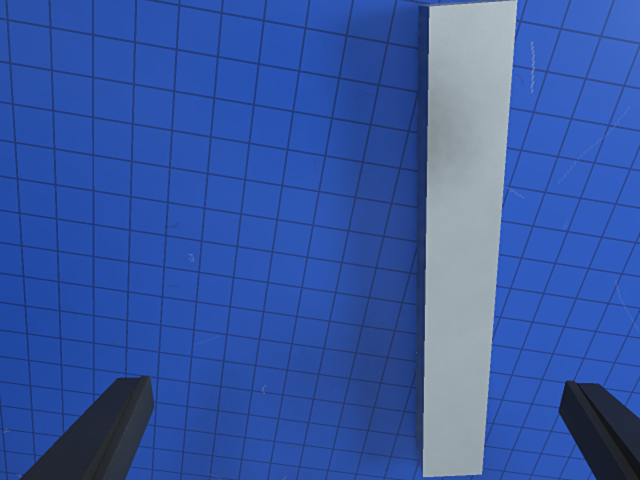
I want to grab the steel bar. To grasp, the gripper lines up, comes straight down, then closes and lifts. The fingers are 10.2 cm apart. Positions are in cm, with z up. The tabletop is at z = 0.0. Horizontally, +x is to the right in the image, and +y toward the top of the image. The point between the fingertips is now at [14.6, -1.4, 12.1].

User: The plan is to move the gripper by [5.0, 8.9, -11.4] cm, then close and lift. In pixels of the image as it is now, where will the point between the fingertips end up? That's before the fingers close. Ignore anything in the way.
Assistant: [479, 0]

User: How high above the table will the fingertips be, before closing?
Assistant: 0.8 cm

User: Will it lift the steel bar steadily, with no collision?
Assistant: No.

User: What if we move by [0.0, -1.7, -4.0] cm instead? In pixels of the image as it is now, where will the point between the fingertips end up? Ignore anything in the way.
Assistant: [348, 354]

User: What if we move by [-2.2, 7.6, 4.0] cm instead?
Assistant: [220, 120]

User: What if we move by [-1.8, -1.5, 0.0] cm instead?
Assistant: [287, 437]
